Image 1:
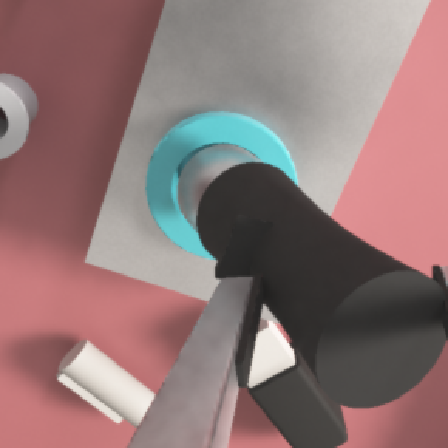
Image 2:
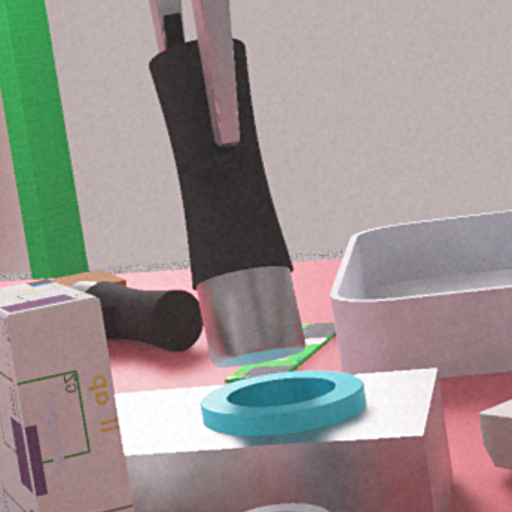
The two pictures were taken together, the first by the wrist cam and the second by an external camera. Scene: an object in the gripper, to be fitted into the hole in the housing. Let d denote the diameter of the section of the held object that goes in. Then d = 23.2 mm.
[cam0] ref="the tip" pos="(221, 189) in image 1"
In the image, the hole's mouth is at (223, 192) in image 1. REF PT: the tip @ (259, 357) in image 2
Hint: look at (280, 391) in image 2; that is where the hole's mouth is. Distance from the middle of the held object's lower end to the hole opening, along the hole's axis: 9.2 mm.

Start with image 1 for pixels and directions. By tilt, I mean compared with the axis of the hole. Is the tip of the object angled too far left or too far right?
Too far left
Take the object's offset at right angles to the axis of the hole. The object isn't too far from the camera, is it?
No, it isn't.
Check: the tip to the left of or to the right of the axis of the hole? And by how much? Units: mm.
0.5 mm left
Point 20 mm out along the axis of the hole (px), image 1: (222, 220)
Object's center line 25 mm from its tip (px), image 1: (259, 224)
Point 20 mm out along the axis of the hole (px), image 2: (268, 311)
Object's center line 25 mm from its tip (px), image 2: (238, 258)
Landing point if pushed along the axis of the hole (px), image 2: (265, 394)
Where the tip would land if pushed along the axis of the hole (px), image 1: (221, 178)
